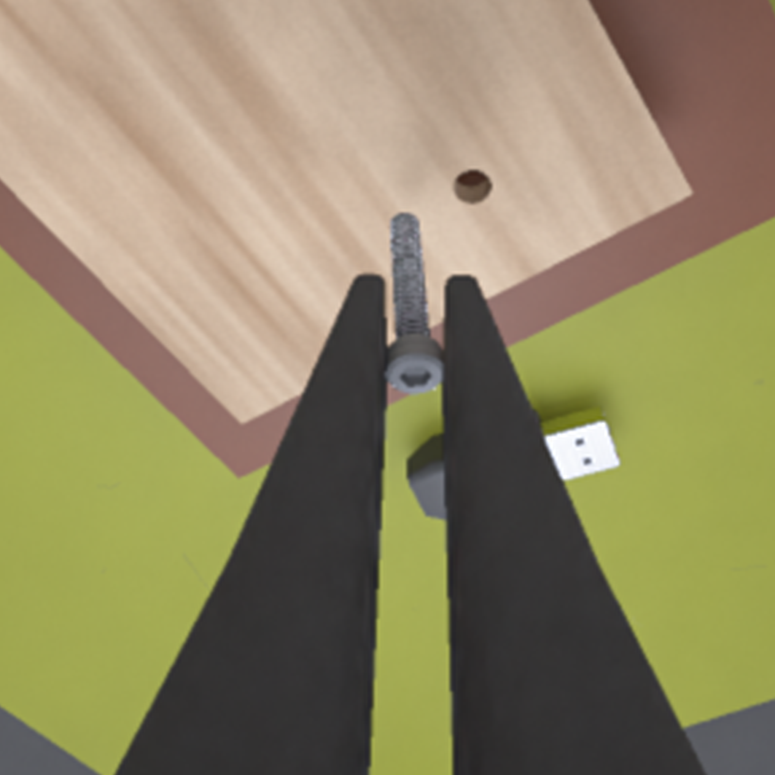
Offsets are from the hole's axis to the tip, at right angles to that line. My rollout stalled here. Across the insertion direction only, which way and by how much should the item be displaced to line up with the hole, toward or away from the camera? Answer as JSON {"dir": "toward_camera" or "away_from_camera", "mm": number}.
{"dir": "toward_camera", "mm": 1.6}
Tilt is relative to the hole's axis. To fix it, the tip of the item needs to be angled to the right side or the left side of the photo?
It needs to be angled to the right side.
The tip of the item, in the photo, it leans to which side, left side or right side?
left
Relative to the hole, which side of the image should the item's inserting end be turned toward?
Right
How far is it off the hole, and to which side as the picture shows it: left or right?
9.1 mm to the left
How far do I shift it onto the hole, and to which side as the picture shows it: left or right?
9.1 mm to the right
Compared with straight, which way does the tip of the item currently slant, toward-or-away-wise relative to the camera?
Toward the camera
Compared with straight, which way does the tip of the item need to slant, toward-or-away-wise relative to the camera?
Away from the camera
